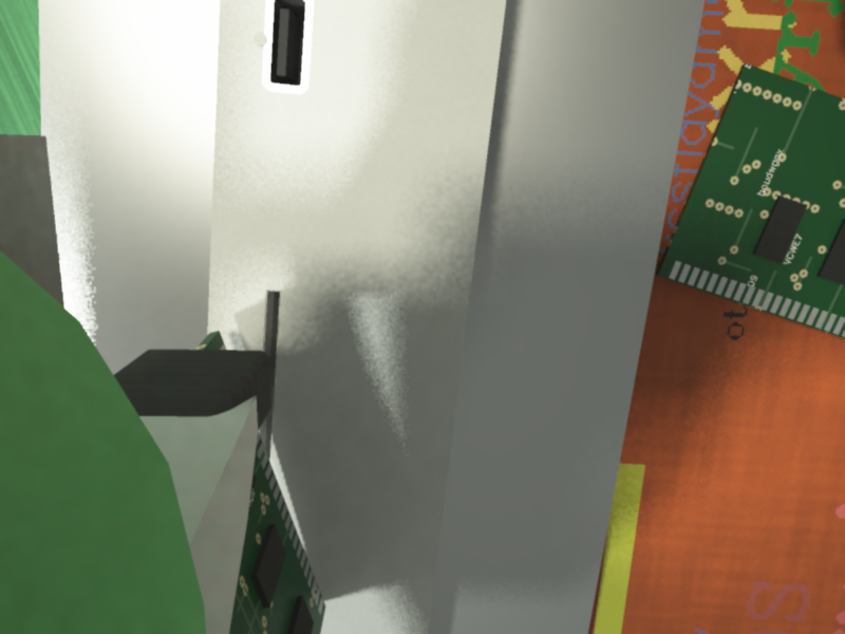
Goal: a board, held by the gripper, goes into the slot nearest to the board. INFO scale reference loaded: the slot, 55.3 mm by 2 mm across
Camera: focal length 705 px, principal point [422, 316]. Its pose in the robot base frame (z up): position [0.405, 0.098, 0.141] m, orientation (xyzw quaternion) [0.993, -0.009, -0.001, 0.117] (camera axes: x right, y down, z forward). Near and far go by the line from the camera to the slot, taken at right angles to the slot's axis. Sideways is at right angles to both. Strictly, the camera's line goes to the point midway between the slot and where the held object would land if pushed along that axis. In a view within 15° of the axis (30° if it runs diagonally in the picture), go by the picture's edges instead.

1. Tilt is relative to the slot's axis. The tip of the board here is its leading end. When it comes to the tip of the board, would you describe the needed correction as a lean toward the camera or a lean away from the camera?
Away

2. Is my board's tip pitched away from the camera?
No.

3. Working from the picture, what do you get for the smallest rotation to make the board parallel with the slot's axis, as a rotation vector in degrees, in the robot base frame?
[-5, 1, 0]

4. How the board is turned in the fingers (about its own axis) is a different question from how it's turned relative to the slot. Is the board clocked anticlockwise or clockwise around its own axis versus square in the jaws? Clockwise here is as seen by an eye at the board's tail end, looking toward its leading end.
anticlockwise

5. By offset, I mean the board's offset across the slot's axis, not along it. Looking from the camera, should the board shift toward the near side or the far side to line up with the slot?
Near side

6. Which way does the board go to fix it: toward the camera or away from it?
Toward the camera, 3 mm.

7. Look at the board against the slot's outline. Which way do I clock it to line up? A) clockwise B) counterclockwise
A

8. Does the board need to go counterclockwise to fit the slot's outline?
No

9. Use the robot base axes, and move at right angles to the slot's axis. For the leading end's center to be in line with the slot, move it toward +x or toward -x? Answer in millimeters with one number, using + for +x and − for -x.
-2

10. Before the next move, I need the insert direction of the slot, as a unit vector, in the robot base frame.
[0.00, 0.00, -1.00]

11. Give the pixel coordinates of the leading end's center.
[272, 478]

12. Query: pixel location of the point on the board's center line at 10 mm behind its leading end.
[258, 512]

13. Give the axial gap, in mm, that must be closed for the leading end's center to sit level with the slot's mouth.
4 mm

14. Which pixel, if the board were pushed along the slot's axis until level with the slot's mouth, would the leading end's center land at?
[276, 469]
